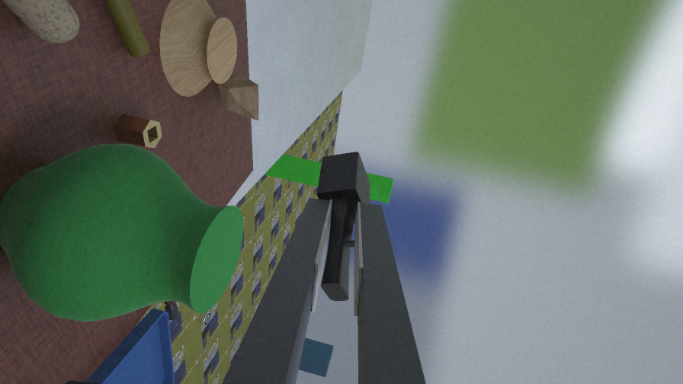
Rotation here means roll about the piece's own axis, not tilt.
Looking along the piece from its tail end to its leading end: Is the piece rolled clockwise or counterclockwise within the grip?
counterclockwise

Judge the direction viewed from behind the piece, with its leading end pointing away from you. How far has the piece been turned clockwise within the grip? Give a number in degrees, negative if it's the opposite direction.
-20

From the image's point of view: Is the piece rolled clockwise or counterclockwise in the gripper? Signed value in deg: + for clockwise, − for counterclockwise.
-20
